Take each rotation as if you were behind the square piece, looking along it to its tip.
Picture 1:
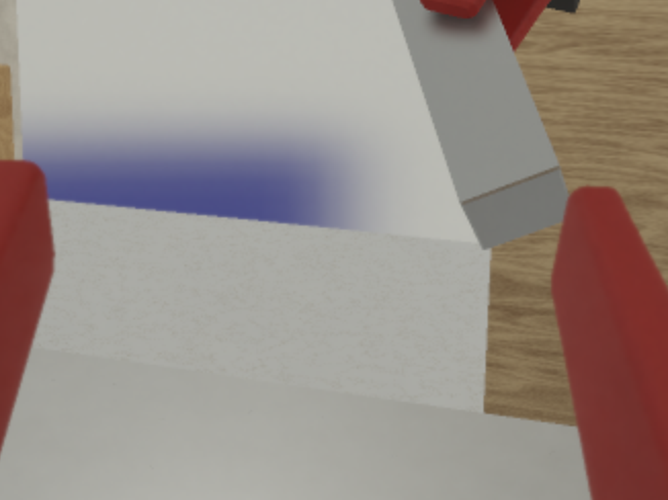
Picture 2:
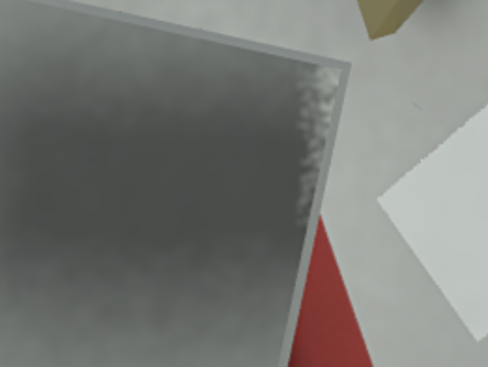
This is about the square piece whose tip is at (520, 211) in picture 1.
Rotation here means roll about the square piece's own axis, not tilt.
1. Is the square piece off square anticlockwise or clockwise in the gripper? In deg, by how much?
10° clockwise
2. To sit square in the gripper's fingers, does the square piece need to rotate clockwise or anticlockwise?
anticlockwise
